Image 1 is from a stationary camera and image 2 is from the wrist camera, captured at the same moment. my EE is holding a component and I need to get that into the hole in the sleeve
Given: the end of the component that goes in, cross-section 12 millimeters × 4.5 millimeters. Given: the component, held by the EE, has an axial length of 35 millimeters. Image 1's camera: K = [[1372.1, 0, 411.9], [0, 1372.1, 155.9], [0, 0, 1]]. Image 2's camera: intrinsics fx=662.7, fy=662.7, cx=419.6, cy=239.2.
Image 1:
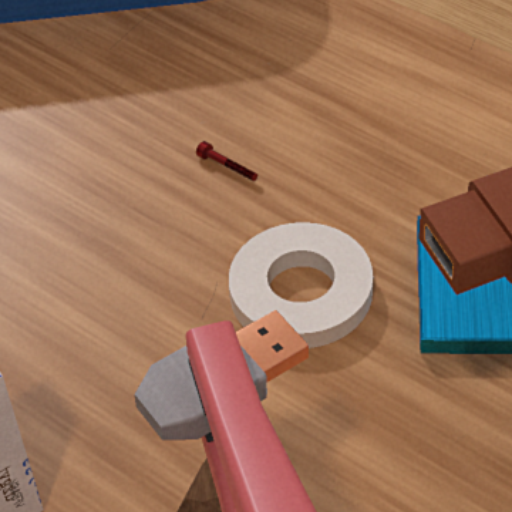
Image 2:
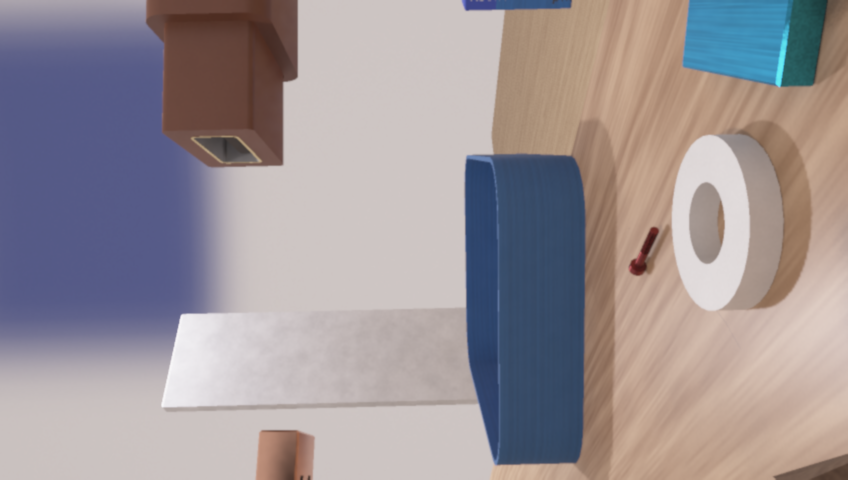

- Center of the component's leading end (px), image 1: [292, 333]
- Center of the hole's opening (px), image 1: [438, 251]
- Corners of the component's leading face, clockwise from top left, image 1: [276, 308], [309, 344], [309, 358], [276, 322]
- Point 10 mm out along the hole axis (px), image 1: [397, 266]
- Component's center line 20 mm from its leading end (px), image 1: [212, 379]
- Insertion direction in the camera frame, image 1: [0.89, -0.30, 0.34]
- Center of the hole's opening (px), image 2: [228, 150]
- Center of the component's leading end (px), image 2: [289, 432]
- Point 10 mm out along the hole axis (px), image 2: [227, 228]
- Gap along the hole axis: 35.0 mm
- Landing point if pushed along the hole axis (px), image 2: [288, 146]
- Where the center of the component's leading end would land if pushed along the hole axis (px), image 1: [439, 278]

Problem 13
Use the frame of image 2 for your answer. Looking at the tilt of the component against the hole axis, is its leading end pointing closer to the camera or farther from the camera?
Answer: Farther

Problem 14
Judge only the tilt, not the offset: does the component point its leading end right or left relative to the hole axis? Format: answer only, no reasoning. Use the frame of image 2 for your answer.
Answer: Right

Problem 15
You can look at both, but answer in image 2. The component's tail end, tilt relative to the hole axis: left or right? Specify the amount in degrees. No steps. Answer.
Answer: 4° left

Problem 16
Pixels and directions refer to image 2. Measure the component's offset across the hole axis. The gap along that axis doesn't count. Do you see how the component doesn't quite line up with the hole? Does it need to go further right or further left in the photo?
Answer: It needs to go further left.

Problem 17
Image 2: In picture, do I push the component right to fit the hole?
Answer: No

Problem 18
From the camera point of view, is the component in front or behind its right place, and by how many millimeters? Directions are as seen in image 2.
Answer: In front, 2.9 mm

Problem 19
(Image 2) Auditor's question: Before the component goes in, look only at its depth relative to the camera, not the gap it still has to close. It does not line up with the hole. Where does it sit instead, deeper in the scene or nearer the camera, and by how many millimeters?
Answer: Nearer the camera, 2.9 mm
